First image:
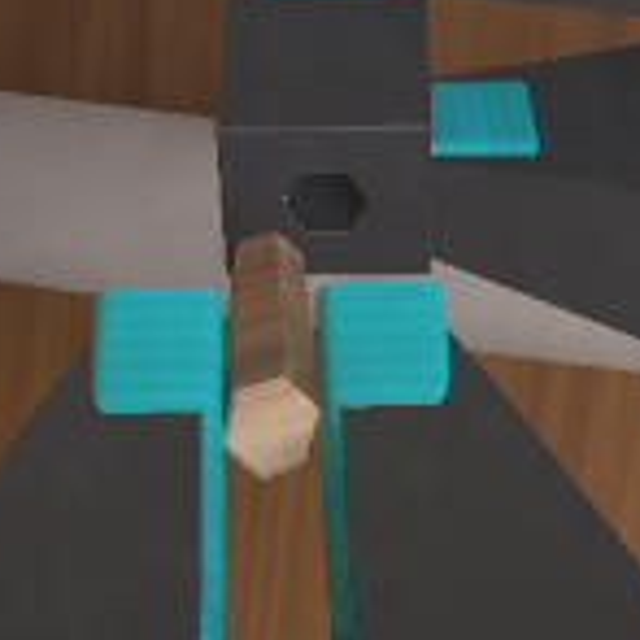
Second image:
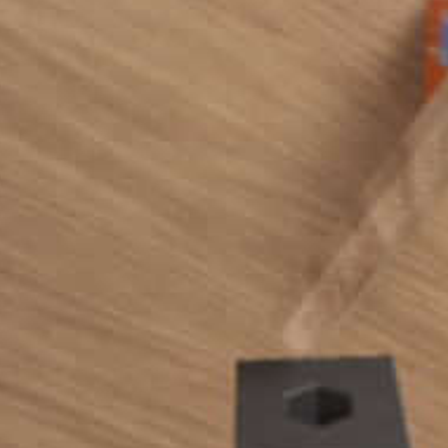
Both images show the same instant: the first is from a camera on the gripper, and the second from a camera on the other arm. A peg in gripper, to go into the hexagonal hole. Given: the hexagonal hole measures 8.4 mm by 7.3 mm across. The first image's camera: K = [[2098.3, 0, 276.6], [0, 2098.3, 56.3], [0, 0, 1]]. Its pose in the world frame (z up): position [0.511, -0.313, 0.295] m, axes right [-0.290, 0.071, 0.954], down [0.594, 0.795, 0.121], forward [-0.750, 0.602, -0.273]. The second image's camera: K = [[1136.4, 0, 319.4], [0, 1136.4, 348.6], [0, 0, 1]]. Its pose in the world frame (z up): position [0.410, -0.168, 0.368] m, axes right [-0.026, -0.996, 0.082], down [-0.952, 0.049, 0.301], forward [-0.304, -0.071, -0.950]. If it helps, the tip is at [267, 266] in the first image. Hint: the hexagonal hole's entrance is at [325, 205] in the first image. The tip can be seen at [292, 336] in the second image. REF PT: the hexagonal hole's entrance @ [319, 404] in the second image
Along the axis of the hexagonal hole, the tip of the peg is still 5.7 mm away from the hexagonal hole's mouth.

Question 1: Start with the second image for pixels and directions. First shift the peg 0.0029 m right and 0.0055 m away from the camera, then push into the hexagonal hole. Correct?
Not yet. That move goes the wrong way. Swing the peg's rear end 32.9 degrees left and 2.7 degrees away from the camera, pivoting on its tip. Roll it 15.0 degrees clockwise, as seen from its rear end. Move the peg 0.0029 m right and 0.0055 m toward the camera. Then guide it straight in.
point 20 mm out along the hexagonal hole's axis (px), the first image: [322, 351]
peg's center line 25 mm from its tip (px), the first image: [268, 317]
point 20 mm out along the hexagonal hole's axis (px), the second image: [318, 249]
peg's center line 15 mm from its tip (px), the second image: [364, 242]
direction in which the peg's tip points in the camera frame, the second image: [-0.54, 0.69, 0.48]
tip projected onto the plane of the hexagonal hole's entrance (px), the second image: [293, 377]
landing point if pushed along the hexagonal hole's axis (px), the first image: [269, 226]
